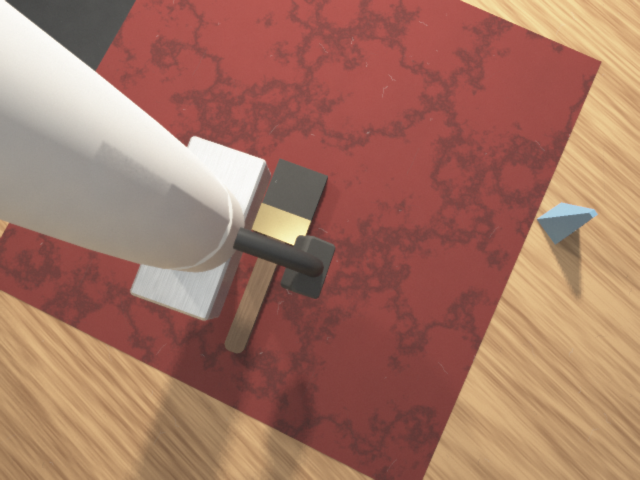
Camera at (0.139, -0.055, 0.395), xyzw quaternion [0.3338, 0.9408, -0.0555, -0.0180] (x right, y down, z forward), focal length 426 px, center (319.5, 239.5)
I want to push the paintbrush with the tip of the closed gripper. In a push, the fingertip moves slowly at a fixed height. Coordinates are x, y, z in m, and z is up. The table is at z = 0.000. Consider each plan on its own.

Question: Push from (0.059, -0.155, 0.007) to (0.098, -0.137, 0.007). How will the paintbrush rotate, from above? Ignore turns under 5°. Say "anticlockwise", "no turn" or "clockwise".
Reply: no turn

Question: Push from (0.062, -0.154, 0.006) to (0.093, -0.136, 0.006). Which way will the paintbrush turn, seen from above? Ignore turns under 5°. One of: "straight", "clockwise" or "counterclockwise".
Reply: straight
